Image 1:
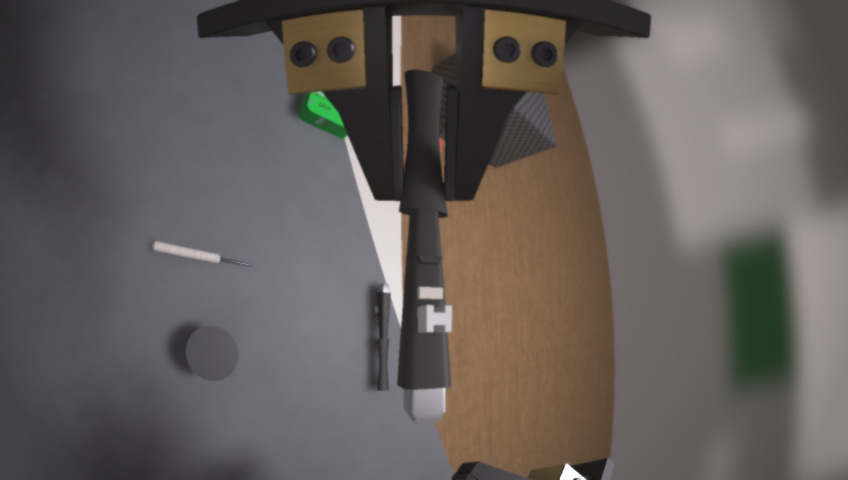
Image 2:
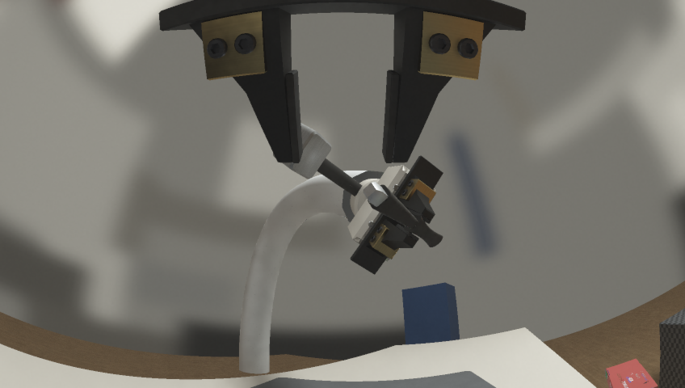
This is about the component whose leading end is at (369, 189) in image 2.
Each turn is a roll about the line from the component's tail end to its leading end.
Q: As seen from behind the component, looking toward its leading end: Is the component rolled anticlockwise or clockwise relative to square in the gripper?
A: anticlockwise
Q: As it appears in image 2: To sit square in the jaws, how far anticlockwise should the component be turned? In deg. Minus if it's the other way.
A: 19
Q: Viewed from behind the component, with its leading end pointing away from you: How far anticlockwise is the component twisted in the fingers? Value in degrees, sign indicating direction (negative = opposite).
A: 19
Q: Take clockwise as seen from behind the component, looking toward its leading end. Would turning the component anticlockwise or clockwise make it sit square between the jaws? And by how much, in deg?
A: clockwise, 19°
